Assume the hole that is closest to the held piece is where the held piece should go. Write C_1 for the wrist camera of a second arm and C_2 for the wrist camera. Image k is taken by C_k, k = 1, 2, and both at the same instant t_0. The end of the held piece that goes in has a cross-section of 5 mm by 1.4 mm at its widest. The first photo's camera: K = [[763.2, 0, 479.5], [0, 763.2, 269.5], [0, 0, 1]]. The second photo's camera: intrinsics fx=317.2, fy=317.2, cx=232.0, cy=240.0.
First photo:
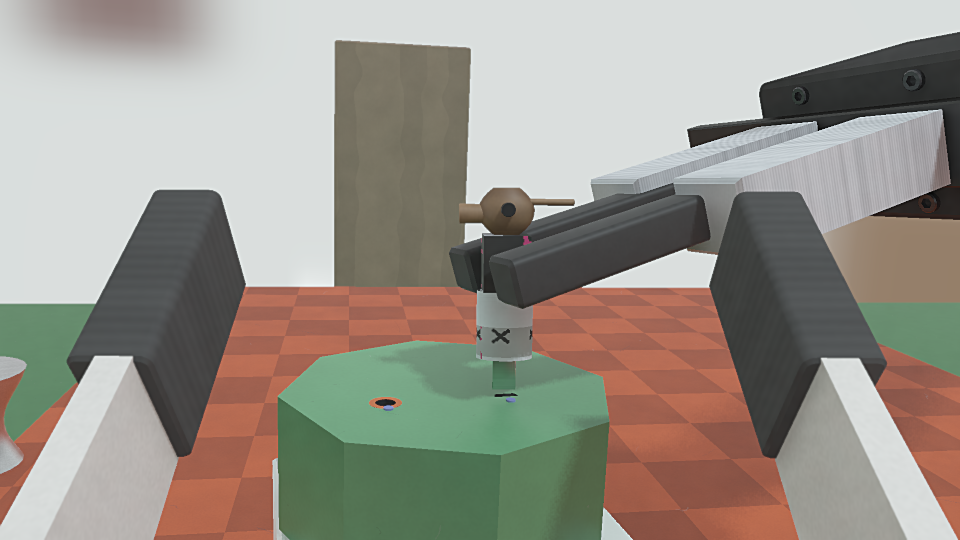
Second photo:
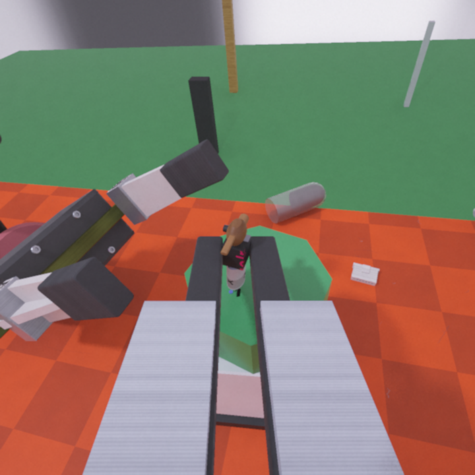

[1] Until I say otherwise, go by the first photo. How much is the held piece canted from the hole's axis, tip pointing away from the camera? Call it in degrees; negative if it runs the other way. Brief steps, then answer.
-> If it were straight, the held piece would be seen about 71° from end-on
It's seen about 75° from end-on
Its upper end leans 75 - 71 = 4° away from the camera, so its tip points towards the camera
=> -4

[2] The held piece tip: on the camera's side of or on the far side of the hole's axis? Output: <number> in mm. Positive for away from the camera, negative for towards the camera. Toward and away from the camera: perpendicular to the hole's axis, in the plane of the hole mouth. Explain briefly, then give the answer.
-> The first photo: tip at (503, 388), hole at (505, 395)
The second photo: tip at (235, 288), hole at (238, 292)
Let g be the gap along the axis, d the offset away from the first photo's camera, and s the offset to the right in the first photo
s ≈ -0.4 mm
In the first photo it looks 1.3 mm out along the axis: 0.94 g + 0.34 d = 1.3
In the second photo it looks -1.1 mm across the axis (right is positive): 0.87 d - 0.5 s = -1.1
Solving: g = 1.9 mm, d = -1.5 mm
=> -1.5

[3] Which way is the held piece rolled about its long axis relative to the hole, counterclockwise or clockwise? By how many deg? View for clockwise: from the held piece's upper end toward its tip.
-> Clockwise, 14 deg

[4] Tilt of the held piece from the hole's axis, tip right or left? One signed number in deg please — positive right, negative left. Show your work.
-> Tip at (503, 388)
30 mm back along its center line: (505, 248)
If it were straight, that would be at (509, 249)
The difference has a component of 4.1 px left
At about 4.82 px/mm, that's 4.1 / 4.82 = 0.9 mm
Its upper end leans asin(0.9 / 30) = 2° that way, so its tip points right
=> 2
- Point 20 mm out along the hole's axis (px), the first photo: (509, 304)
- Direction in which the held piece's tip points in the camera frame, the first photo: [-0.01, 0.99, 0.11]
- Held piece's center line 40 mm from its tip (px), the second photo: (236, 227)
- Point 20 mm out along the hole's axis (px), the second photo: (235, 265)
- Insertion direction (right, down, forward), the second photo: [0.08, 0.70, 0.71]
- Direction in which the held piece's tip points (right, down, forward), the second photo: [0.00, 0.70, 0.72]
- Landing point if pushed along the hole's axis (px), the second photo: (236, 290)
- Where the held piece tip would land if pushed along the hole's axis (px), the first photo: (503, 397)
